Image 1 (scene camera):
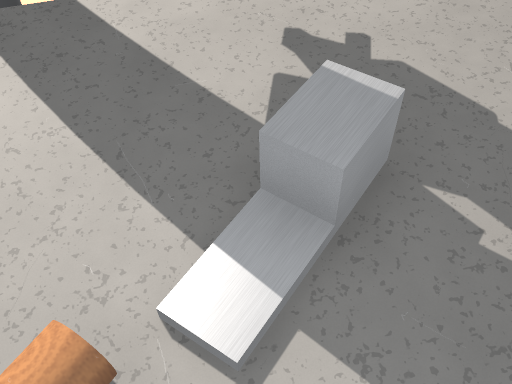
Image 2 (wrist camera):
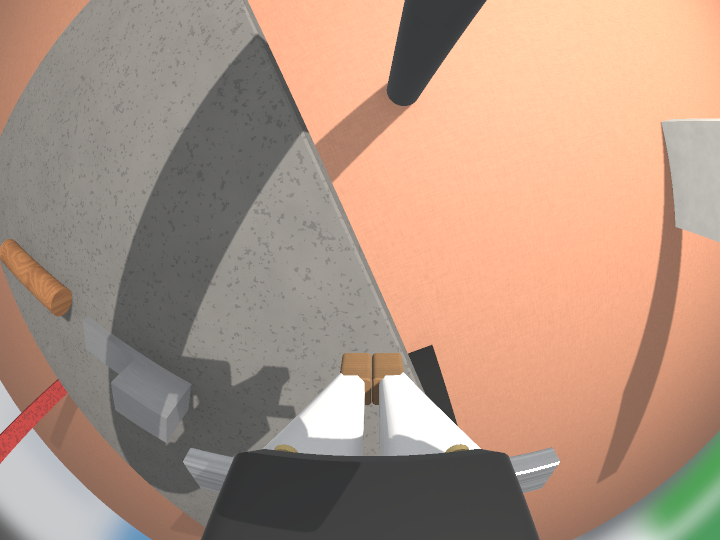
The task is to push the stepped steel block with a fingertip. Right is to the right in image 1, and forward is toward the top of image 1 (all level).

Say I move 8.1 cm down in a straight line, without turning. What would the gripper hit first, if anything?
Nothing
